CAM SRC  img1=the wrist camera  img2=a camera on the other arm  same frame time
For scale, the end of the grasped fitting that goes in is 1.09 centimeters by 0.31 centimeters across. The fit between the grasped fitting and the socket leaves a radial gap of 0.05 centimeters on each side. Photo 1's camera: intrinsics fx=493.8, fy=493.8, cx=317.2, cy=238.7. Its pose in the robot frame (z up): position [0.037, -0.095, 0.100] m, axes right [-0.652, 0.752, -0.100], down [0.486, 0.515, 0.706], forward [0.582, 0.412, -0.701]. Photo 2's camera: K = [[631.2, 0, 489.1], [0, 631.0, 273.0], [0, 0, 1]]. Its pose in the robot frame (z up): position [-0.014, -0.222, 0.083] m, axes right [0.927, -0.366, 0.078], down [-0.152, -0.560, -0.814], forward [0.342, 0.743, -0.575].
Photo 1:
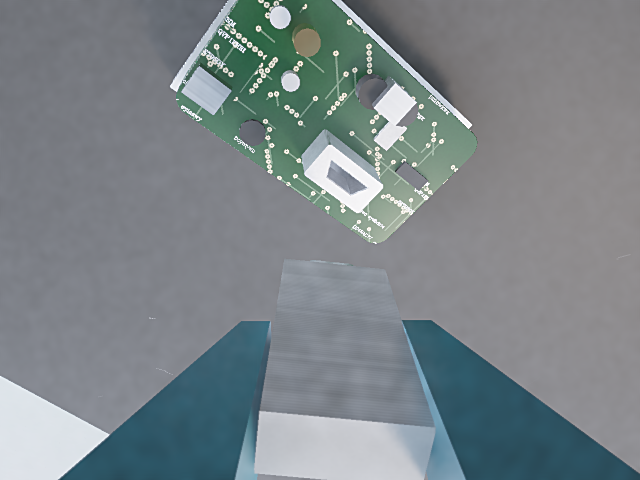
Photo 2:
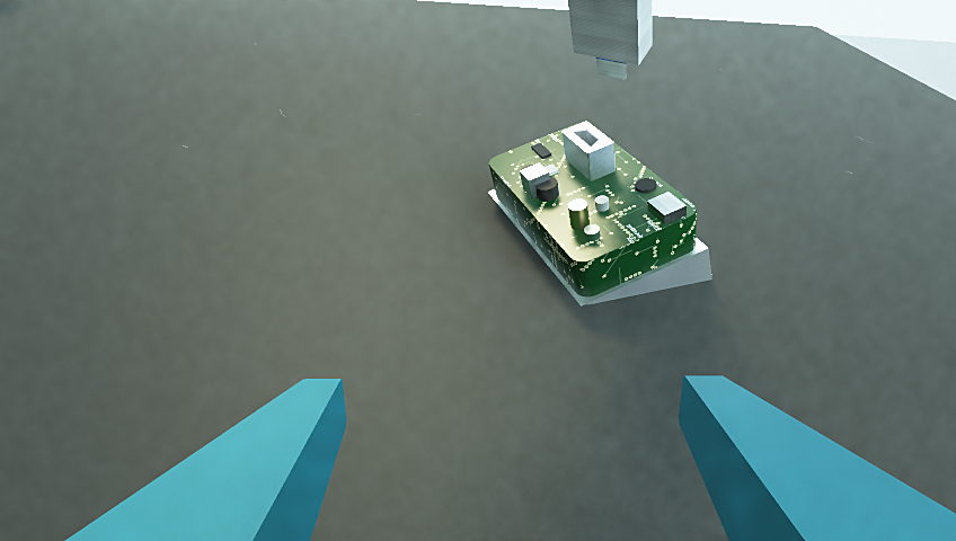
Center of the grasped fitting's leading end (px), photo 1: (330, 266)
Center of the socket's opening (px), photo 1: (344, 180)
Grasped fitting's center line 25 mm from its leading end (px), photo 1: (334, 315)
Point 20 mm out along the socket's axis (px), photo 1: (356, 218)
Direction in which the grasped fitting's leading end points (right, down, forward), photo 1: [0.00, -0.34, 0.94]
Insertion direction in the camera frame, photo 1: [-0.09, -0.53, 0.84]
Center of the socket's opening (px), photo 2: (587, 136)
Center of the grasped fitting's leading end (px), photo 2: (613, 74)
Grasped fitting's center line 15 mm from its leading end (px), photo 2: (611, 37)
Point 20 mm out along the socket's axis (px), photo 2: (581, 83)
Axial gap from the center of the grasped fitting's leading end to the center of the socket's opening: 14.7 mm
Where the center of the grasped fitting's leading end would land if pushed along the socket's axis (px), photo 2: (616, 112)
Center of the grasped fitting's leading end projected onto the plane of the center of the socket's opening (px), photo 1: (324, 236)

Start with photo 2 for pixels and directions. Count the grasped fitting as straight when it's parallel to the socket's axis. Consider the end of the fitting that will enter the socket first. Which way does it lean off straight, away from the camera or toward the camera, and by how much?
Away from the camera, 13°

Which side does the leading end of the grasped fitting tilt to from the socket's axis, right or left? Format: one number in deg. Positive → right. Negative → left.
0

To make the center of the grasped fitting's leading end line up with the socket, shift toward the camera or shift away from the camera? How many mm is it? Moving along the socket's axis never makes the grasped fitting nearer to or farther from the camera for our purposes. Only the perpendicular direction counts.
13.7 mm toward

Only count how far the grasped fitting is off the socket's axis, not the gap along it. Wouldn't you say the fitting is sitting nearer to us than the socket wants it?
No

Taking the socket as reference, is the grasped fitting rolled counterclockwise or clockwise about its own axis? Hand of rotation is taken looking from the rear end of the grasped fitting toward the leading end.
Counterclockwise

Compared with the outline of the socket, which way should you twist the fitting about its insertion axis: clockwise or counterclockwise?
Twist it clockwise.
